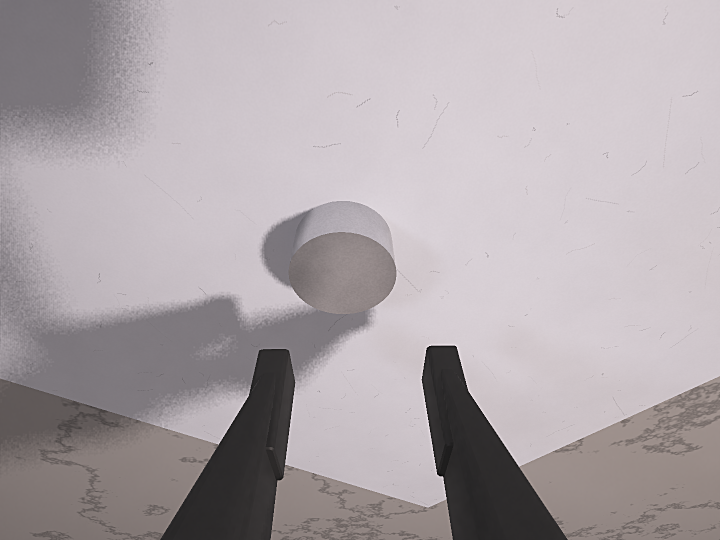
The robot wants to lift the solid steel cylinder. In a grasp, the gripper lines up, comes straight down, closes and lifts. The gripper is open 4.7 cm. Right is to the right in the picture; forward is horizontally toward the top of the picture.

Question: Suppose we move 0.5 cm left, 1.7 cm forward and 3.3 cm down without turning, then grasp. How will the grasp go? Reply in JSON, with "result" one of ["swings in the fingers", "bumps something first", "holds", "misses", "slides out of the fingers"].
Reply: {"result": "holds"}

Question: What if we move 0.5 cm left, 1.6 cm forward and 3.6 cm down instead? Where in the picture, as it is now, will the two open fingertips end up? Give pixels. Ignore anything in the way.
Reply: (284, 266) and (401, 264)

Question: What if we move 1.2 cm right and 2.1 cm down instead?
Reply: (329, 322) and (447, 320)

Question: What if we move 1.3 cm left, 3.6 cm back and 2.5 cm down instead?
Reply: (279, 368) and (380, 366)

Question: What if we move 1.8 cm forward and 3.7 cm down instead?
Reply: (298, 262) and (415, 260)

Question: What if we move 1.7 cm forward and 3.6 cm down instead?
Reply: (298, 267) and (415, 265)
